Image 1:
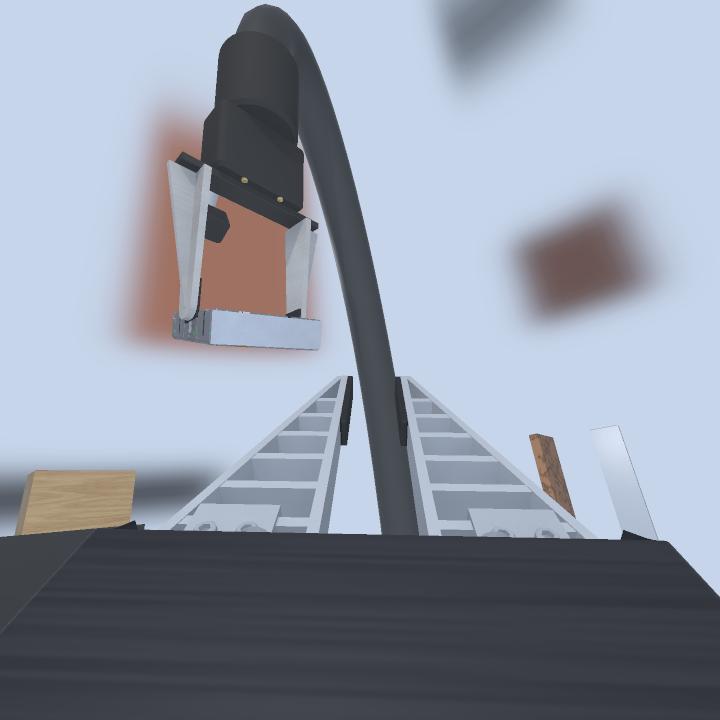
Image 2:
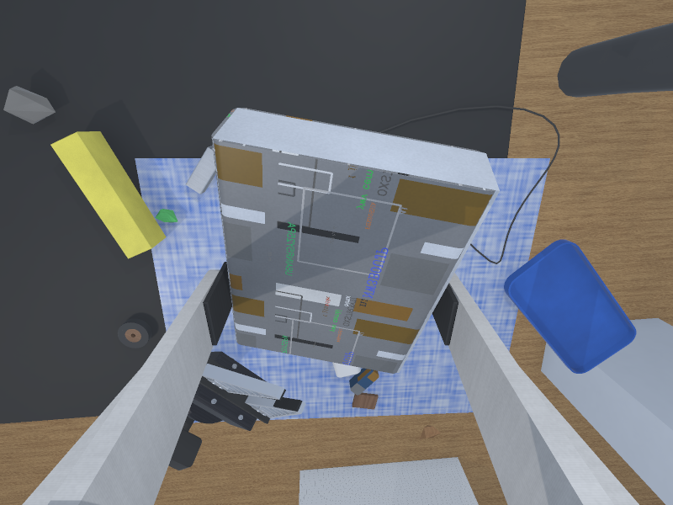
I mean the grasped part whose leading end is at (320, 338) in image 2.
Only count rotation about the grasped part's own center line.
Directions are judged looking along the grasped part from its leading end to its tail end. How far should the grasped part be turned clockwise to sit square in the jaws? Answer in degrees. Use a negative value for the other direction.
+8
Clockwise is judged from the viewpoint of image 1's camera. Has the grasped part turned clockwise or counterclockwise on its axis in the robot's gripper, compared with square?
counterclockwise
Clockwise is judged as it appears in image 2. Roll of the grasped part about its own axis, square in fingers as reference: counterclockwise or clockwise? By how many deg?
clockwise, 8°
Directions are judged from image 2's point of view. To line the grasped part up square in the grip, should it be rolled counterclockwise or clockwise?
counterclockwise
